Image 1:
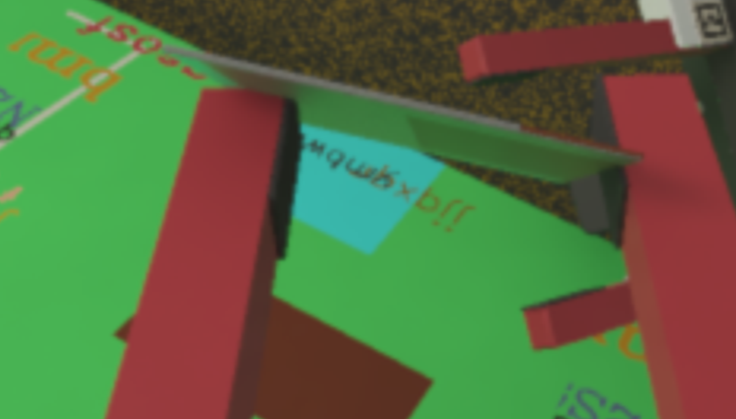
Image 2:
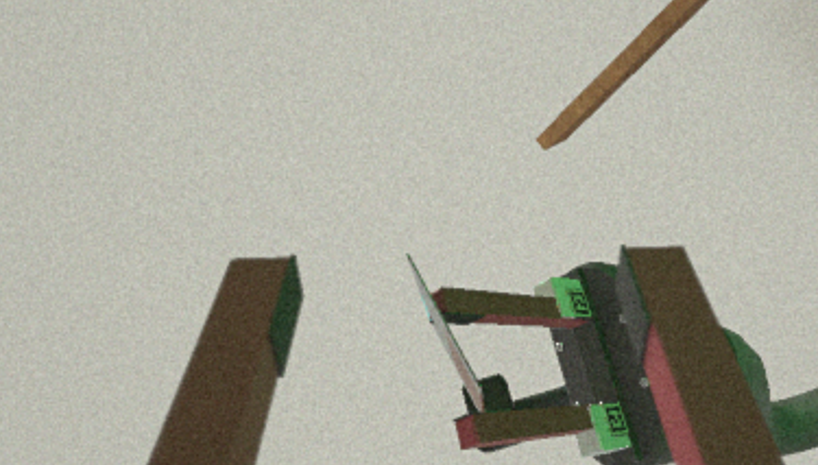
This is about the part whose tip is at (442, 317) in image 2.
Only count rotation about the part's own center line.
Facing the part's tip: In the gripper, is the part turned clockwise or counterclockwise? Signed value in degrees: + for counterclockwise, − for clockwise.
15
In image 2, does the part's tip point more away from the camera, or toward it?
toward
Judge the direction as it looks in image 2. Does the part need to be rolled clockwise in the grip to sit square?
yes
